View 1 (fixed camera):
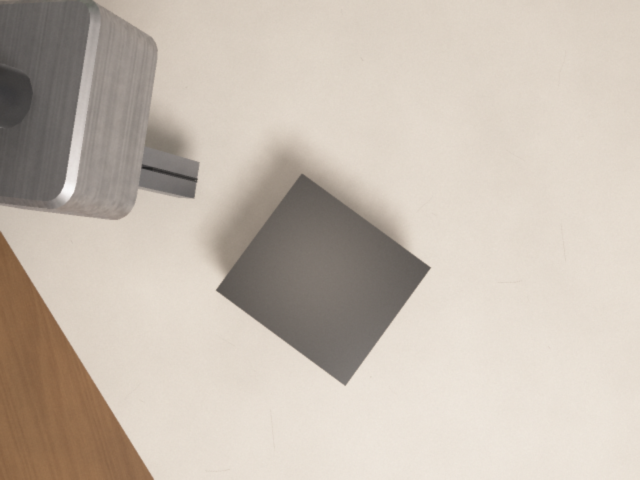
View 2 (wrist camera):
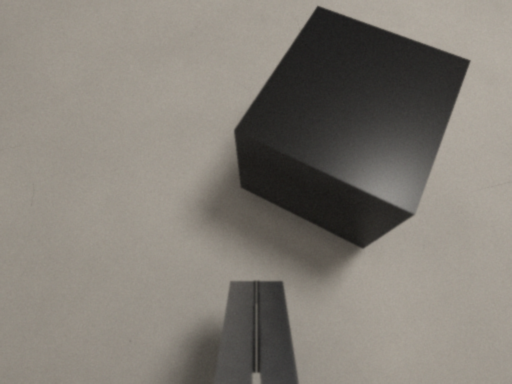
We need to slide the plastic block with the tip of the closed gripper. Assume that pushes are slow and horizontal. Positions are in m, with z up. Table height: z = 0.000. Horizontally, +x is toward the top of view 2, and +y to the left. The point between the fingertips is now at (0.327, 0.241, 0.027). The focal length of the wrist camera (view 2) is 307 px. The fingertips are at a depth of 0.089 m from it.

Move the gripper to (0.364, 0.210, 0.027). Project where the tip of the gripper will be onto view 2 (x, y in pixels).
(348, 177)

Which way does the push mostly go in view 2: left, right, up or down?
up

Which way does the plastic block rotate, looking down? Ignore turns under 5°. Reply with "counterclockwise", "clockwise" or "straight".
counterclockwise
